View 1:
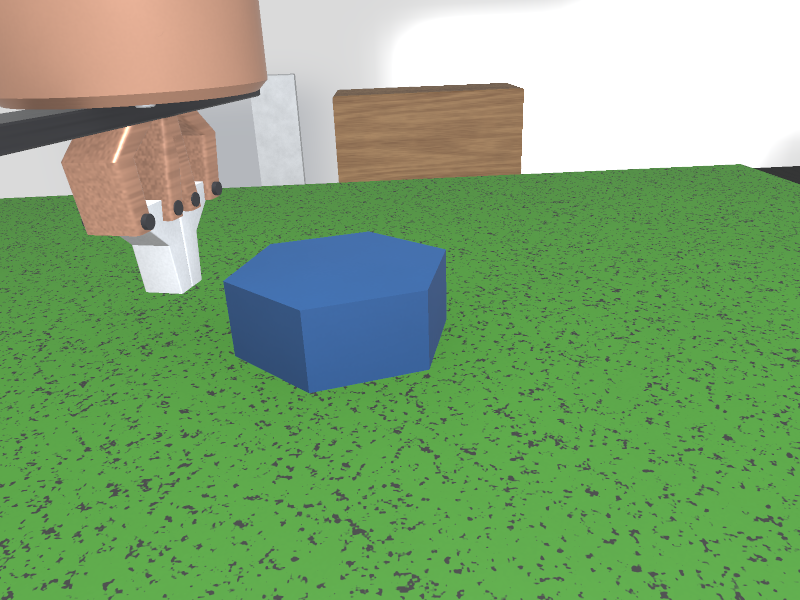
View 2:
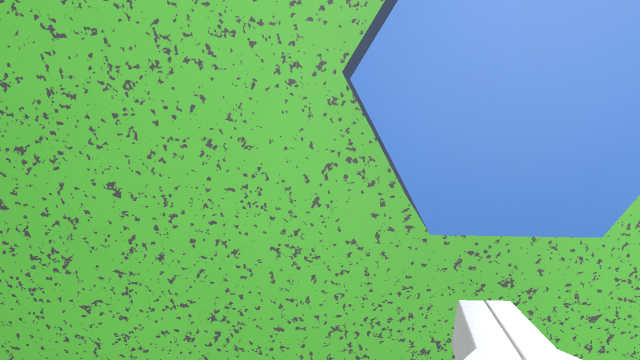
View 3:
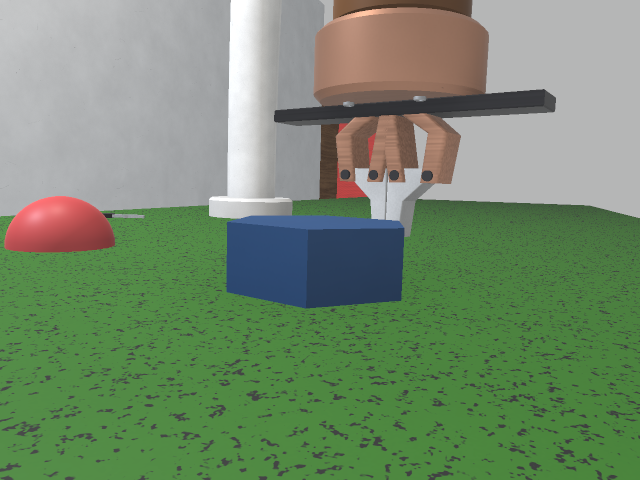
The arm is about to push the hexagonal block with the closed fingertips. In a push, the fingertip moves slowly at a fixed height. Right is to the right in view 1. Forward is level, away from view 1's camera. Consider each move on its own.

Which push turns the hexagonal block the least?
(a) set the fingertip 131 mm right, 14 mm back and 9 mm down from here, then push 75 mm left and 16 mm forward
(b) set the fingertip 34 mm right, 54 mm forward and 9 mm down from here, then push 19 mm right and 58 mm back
(b)
